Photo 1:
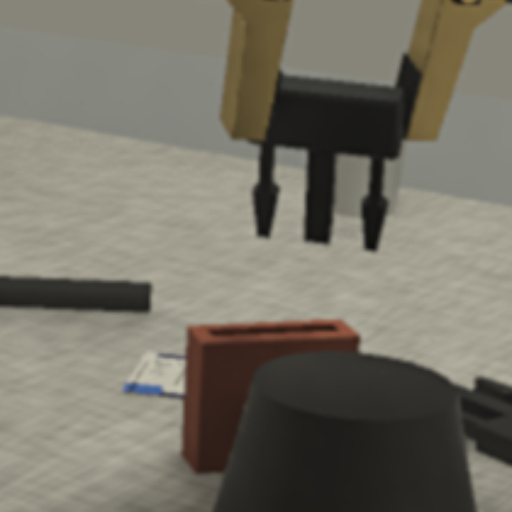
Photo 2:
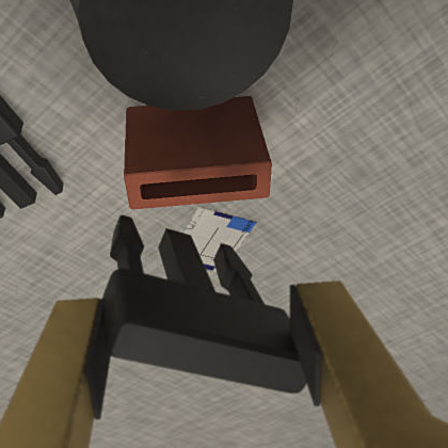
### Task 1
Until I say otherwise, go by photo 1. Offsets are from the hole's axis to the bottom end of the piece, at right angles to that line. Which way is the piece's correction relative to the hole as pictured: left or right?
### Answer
Left

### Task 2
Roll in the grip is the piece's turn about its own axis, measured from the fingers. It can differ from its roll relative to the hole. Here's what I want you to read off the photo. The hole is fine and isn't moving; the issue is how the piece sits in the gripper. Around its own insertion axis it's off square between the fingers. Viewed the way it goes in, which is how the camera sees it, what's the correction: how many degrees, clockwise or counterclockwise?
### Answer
26 degrees counterclockwise

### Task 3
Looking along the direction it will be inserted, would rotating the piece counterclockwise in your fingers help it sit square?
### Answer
Yes

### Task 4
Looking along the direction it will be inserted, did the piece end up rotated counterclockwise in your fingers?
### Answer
No

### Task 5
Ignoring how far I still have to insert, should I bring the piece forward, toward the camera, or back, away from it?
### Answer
I should bring it back.

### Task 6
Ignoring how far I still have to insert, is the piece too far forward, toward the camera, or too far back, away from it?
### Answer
It's too far forward.

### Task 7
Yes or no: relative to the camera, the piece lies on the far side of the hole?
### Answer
No

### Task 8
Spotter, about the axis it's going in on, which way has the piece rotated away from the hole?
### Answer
Clockwise

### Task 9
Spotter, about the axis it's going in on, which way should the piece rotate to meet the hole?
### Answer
Counterclockwise

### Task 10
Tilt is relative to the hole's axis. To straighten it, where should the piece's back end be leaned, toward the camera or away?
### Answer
It should be leaned away from the camera.

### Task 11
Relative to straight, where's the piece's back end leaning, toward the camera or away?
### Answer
It's leaning toward the camera.
